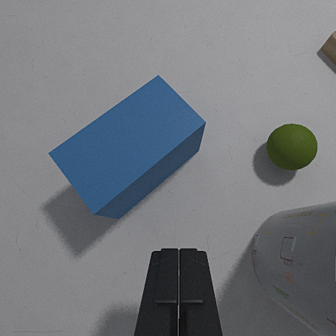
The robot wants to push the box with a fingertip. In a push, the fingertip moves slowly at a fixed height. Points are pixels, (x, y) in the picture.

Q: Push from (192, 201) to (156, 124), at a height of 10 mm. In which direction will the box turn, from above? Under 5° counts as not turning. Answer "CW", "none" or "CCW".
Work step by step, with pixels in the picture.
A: In the picture, it goes mostly up.
The center of mass is at (137, 151). Projected to the push's height, it's at (141, 159).
The push's line passes right of the center of mass.
Pushing up, right of the center of mass, turns it counterclockwise.
Answer: CCW
